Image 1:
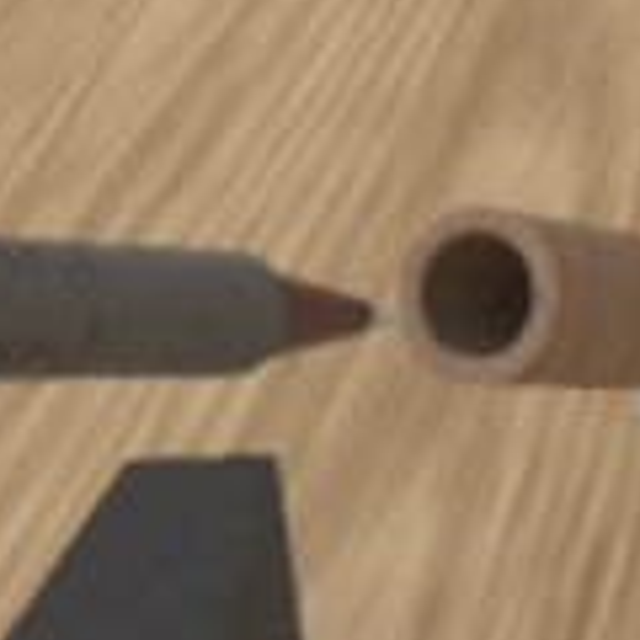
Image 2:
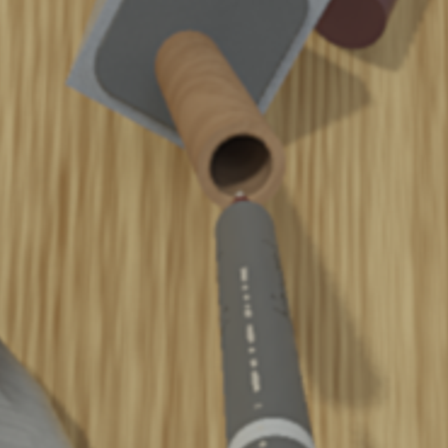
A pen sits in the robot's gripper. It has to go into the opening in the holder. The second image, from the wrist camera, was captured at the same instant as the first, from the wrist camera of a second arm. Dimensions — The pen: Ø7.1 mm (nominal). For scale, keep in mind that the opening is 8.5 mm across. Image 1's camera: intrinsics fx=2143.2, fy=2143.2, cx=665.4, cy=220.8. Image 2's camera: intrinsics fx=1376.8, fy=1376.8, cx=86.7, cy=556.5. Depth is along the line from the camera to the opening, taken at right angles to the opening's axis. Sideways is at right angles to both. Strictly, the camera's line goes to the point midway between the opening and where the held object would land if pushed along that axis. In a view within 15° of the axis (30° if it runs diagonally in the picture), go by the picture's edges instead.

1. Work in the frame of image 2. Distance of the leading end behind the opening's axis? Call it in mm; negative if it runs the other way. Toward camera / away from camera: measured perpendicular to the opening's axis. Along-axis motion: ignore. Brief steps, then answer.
Image 2: leading end at [240, 195], opening at [241, 167]
Image 1: leading end at [400, 317], opening at [475, 295]
Let g be the gap along the axis, d the offset away from image 2's camera, and s the offset to the right in image 2
s ≈ -1.8 mm
In image 2 it looks 3.0 mm out along the axis: 0.28 g + 0.96 d + 0.02 s = 3.0
In image 1 it looks 4.5 mm out along the axis: 0.47 g - 0.66 d - 0.59 s = 4.5
Solving: g = 8.3 mm, d = 0.7 mm
Answer: 0.7
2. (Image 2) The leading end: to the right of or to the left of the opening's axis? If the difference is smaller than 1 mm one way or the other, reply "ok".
left
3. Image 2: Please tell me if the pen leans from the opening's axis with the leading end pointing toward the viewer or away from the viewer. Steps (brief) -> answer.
If it were straight, the pen would be seen about 17° from end-on
It's seen about 15° from end-on
Its back end leans 17 - 15 = 2° toward the viewer, so its leading end points away from the viewer
Answer: away
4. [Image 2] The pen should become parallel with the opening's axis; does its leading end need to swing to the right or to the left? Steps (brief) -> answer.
Leading end at [240, 195]
50 mm back along its center line: [256, 332]
If it were straight, that would be at [308, 333]
The difference has a component of 45.2 px to the left
At about 10.41 px/mm, that's 45.2 / 10.41 = 4.3 mm
Its back end leans asin(4.3 / 50) = 5° that way, so its leading end points to the right
Answer: left
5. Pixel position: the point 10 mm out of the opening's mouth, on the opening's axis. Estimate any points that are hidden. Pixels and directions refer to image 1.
[398, 288]
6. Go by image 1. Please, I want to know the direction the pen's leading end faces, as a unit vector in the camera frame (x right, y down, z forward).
[0.48, 0.05, 0.88]
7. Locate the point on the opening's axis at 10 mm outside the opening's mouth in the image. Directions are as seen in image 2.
[252, 186]
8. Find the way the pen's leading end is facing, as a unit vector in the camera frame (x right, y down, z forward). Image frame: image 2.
[0.06, -0.50, 0.87]
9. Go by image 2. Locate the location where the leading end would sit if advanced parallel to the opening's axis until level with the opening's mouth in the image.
[231, 178]
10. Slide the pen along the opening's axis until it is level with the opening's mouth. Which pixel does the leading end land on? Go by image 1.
[463, 322]
